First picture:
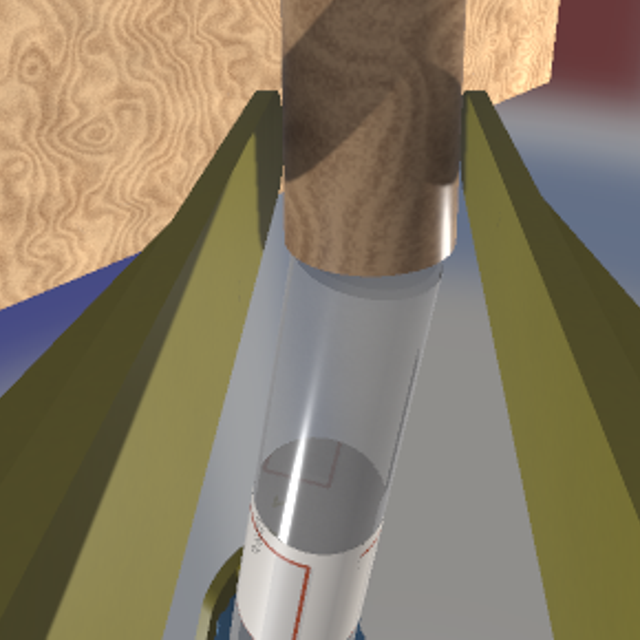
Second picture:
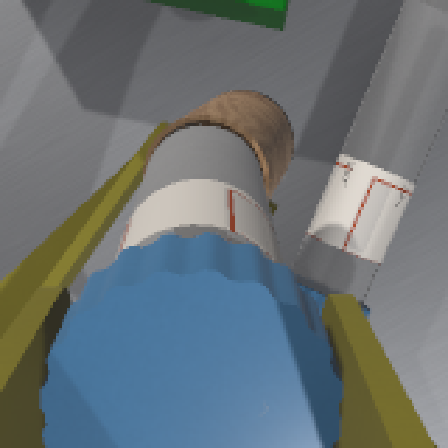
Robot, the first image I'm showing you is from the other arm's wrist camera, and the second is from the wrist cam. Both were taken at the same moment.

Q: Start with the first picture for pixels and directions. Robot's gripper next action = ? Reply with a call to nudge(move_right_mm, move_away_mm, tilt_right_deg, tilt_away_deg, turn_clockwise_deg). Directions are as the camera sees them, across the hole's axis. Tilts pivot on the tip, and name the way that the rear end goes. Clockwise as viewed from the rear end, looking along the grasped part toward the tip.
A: nudge(0.2, 0.1, 9, -6, 0)
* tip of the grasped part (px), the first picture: [369, 248]
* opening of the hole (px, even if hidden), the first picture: [370, 235]
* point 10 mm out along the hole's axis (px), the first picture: [369, 288]
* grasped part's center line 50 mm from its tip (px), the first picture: [324, 470]
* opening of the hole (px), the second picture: [205, 180]
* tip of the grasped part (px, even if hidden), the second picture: [203, 183]
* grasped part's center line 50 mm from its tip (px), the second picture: [200, 247]
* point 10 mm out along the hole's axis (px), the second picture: [196, 189]
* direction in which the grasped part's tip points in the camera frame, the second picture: [-0.02, -0.36, 0.93]
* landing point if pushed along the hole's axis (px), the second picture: [205, 181]
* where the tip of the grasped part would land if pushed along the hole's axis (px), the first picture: [369, 235]
